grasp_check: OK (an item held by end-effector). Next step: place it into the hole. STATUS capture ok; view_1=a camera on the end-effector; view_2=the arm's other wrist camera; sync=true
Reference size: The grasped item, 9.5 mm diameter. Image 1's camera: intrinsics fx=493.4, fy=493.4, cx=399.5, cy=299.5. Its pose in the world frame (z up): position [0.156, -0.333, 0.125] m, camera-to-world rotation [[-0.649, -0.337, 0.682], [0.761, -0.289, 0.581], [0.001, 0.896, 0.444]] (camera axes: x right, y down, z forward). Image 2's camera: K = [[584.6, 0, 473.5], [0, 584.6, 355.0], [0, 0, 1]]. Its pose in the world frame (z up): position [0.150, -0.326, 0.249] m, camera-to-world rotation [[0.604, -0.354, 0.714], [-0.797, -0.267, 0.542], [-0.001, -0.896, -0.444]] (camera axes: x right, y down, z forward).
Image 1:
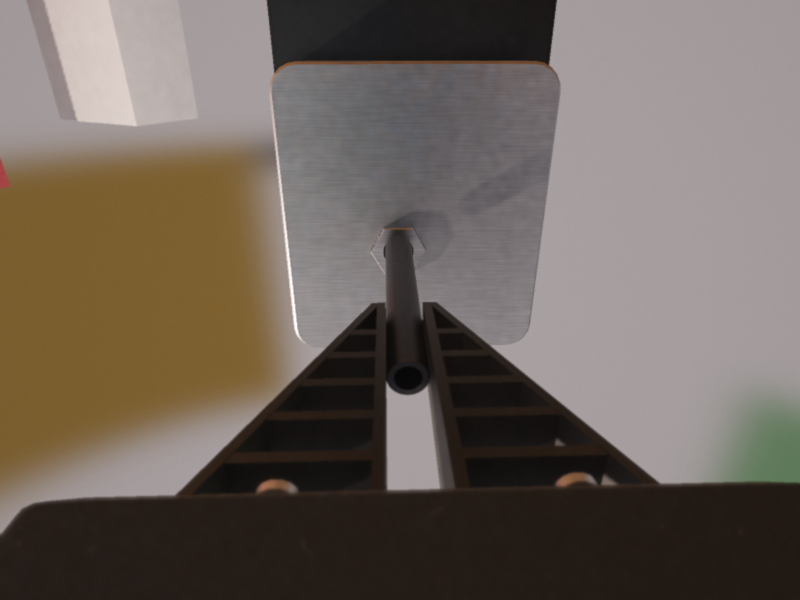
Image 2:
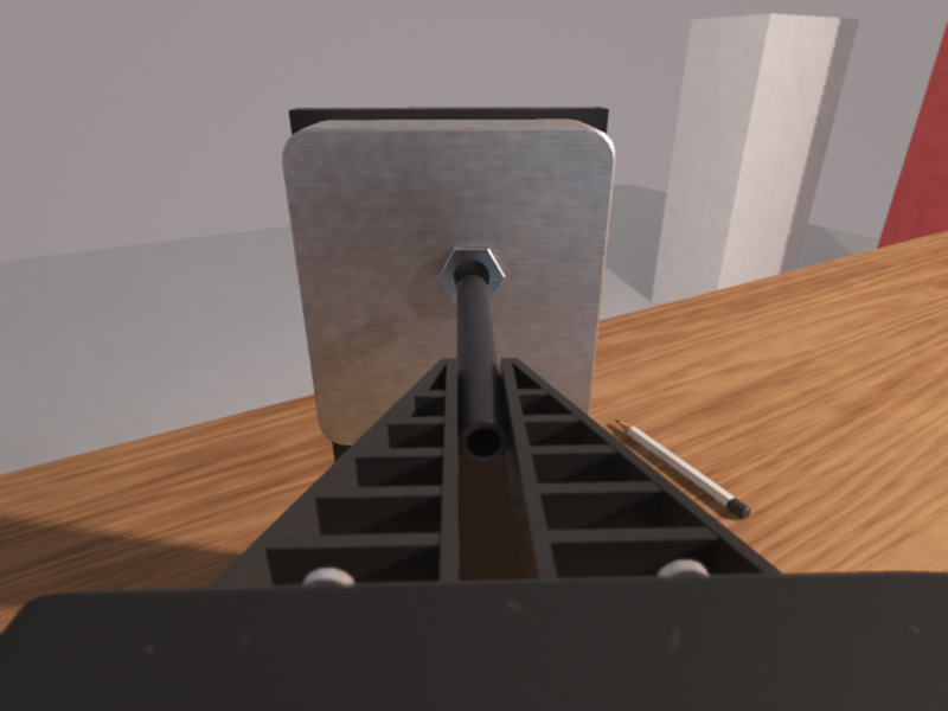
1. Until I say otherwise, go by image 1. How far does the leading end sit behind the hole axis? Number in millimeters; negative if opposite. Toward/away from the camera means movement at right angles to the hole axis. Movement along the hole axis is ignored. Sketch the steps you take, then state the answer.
Image 1: leading end at (398, 247), hole at (398, 251)
Image 2: leading end at (472, 289), hole at (471, 277)
Let g be the gap along the axis, d the offset away from image 1's camera, and s the offset to the right in image 1
s ≈ 0.1 mm
In image 1 it looks -1.5 mm out along the axis: 0.36 g + 0.93 d = -1.5
In image 2 it looks 3.7 mm out along the axis: 0.32 g - 0.95 d = 3.7
Solving: g = 3.2 mm, d = -2.8 mm
=> -2.8
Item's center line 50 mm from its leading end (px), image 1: (403, 311)
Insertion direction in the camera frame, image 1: [-0.03, -0.44, 0.90]
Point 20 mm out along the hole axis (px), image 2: (473, 301)
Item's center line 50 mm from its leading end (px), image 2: (477, 364)
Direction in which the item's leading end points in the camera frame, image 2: [-0.03, -0.44, 0.90]
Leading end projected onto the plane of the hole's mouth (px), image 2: (471, 286)
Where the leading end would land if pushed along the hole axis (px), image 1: (398, 244)
